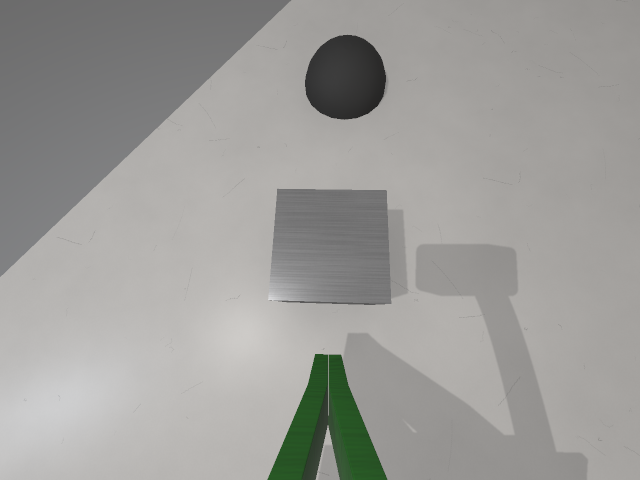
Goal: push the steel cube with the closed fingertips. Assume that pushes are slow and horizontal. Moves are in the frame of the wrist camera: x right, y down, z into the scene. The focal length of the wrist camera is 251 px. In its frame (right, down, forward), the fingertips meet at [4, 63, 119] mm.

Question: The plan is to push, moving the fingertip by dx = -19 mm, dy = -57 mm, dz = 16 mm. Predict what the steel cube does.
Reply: It slides, and turns clockwise by about 35° (seen from above).
